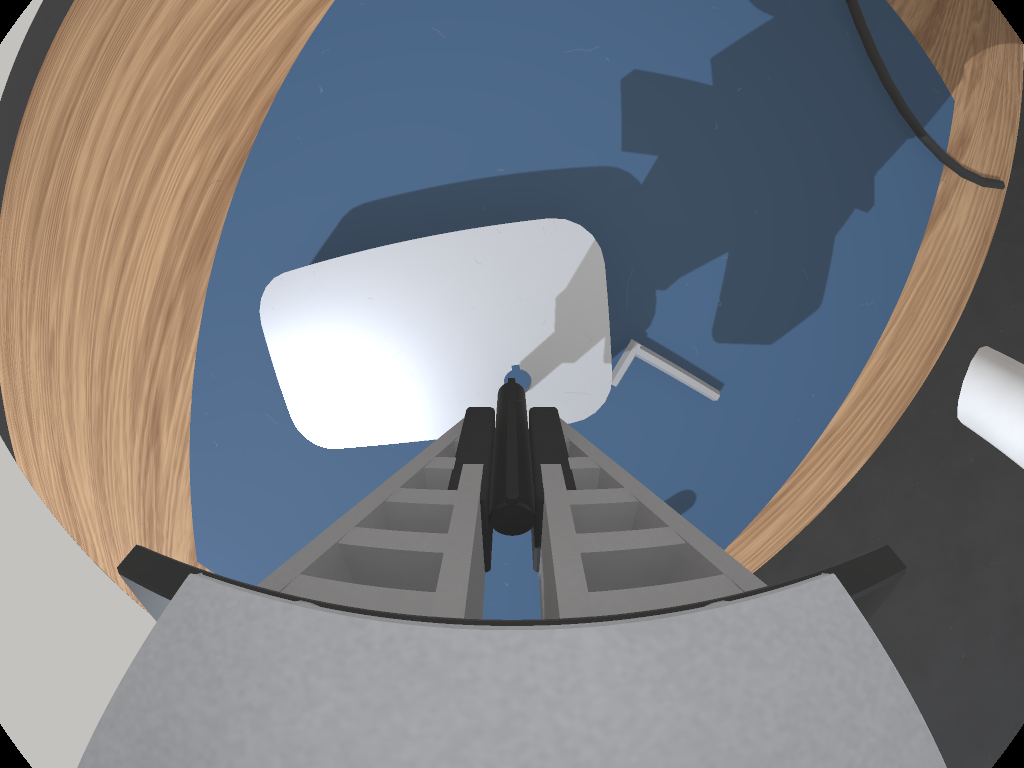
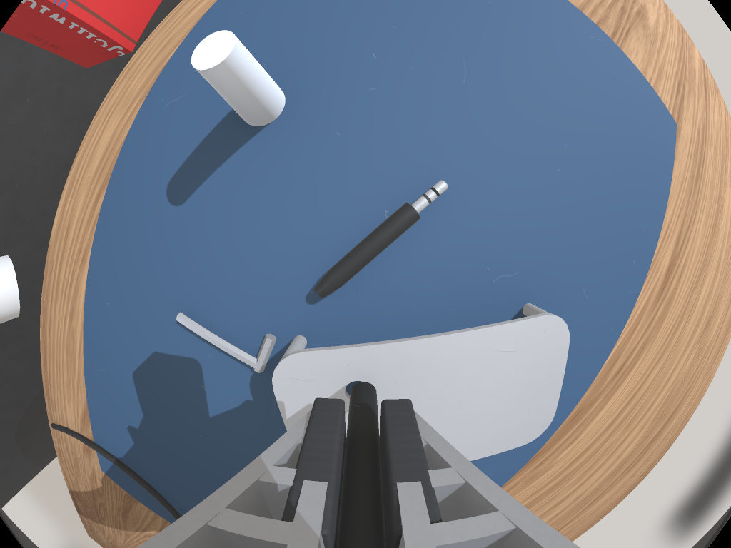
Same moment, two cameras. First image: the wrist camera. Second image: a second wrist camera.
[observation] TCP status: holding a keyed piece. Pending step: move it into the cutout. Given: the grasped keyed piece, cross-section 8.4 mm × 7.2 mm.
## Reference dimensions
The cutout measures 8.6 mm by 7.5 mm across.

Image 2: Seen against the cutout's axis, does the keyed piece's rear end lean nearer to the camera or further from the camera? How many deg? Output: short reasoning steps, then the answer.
If it were straight, the keyed piece would be seen about 34° from end-on
It's seen about 34° from end-on
Its rear end leans 34 - 34 = 0°
So: 0°

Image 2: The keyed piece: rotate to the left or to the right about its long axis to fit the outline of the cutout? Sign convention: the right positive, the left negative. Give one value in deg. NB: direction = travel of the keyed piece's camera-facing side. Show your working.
Across its tip, its midline runs from x=350, y=391 to x=376, y=392
Matched to the cutout, that would run from x=350, y=393 to x=376, y=390
So it's rolled about 8° to the right
So: -8

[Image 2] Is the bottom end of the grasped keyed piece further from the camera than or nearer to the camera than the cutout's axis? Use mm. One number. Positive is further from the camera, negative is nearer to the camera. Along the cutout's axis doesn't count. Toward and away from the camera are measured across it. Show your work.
Image 2: tip at x=363, y=391, cutout at x=357, y=391
Image 1: tip at x=511, y=394, cutout at x=517, y=382
Let g be the gap along the axis, d the offset away from image 2's camera, and s the offset to the right in image 2
s ≈ 1.6 mm
In image 2 it looks 0.0 mm out along the axis: 0.56 g + 0.83 d - 0.01 s = 0.0
In image 1 it looks 3.1 mm out along the axis: 0.37 g - 0.93 d - 0.07 s = 3.1
Solving: g = 3.2 mm, d = -2.2 mm
So: -2.2
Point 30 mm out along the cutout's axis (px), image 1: x=520, y=439
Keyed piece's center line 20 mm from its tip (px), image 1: x=511, y=432
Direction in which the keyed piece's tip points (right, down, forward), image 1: [0.00, -0.38, 0.93]
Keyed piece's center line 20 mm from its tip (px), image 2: x=362, y=441
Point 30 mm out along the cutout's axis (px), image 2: x=353, y=470
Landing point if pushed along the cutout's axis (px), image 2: x=363, y=385
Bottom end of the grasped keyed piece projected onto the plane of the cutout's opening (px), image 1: x=511, y=389
